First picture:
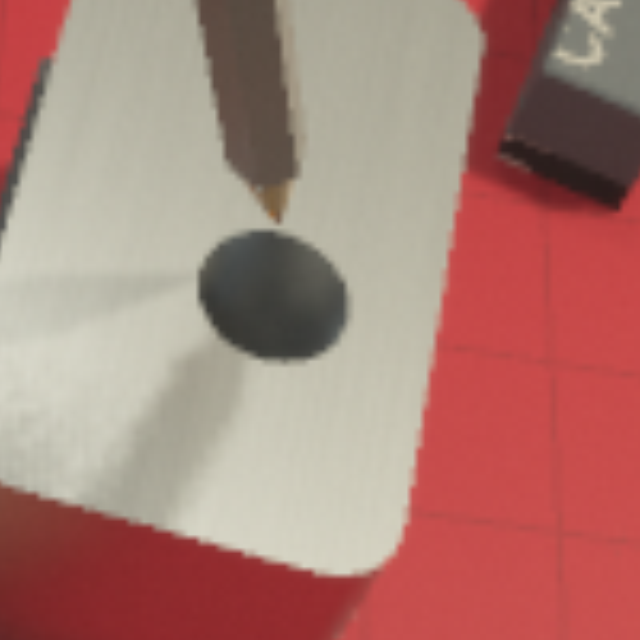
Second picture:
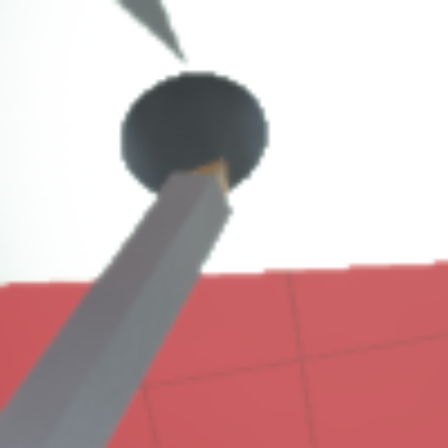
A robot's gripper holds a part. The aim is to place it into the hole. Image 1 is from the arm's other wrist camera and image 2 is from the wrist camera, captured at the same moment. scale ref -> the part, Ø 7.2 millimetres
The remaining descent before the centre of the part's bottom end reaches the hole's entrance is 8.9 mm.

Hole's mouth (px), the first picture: [273, 295]
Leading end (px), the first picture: [277, 220]
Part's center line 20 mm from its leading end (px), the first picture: [262, 127]
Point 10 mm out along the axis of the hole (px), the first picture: [301, 236]
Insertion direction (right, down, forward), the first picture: [-0.25, 0.51, 0.82]
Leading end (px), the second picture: [221, 163]
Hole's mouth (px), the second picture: [193, 138]
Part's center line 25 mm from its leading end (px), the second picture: [169, 247]
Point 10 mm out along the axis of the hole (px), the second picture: [203, 192]
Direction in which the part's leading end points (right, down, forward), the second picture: [0.29, -0.37, 0.89]
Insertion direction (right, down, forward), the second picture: [0.01, -0.60, 0.80]
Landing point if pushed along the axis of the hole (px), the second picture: [212, 116]
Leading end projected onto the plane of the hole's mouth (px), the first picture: [253, 273]

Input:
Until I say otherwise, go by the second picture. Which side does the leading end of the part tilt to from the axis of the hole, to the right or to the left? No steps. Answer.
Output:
Right

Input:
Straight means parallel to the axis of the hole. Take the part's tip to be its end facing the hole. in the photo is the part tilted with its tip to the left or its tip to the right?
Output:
right

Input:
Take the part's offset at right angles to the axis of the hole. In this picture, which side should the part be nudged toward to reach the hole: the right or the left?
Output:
It should be nudged toward the left.

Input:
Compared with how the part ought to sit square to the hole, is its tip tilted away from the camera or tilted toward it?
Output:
Away from the camera

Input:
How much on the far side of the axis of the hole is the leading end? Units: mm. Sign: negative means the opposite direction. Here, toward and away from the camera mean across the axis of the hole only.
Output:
-2

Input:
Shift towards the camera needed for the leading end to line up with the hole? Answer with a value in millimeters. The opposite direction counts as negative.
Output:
-2

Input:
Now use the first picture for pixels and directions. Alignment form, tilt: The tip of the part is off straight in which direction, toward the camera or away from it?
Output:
The tip is off straight by 18° away from the camera.

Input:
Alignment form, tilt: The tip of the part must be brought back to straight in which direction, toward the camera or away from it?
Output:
The tip must be brought back 18° toward the camera.
